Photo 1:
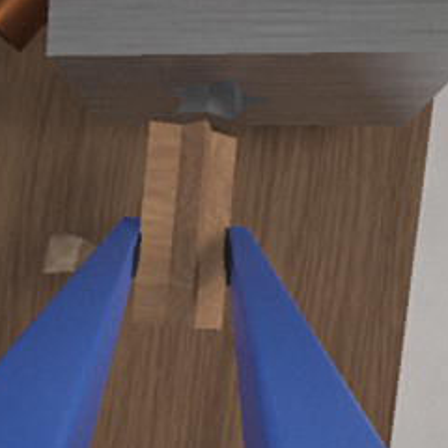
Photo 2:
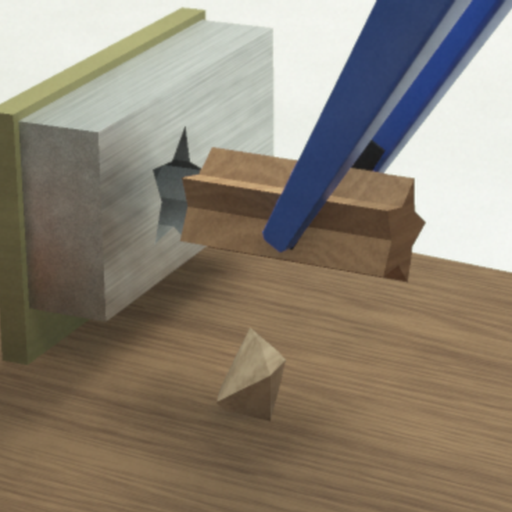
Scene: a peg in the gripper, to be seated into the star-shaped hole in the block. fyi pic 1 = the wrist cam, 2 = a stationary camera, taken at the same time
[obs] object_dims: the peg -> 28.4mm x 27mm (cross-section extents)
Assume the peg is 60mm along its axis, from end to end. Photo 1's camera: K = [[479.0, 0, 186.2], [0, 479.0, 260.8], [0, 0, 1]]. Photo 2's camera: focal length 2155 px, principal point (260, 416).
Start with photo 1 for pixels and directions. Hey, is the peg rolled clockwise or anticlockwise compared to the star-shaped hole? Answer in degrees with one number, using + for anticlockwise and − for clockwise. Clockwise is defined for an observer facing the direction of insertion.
-6
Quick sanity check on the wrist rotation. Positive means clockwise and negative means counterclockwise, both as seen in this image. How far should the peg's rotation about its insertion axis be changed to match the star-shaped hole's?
-6°
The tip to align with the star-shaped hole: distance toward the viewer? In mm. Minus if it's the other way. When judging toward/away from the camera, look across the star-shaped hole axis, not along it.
-0.7
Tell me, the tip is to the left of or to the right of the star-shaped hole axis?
Left
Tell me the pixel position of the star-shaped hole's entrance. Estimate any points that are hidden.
(216, 100)
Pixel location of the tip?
(189, 134)
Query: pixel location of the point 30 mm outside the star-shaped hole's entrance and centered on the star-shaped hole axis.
(213, 193)
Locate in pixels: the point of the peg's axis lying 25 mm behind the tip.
(183, 212)
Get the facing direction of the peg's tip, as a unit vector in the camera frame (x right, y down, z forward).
[0.09, -0.99, 0.06]
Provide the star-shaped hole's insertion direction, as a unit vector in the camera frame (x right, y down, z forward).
[0.03, -1.00, 0.06]
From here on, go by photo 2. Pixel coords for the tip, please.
(202, 200)
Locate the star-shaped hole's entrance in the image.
(177, 190)
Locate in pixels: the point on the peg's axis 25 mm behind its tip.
(283, 214)
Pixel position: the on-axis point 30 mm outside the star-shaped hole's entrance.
(276, 204)
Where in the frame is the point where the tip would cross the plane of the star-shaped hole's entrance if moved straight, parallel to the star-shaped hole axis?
(164, 195)
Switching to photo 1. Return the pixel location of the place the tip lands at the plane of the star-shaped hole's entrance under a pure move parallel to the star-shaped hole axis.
(191, 99)
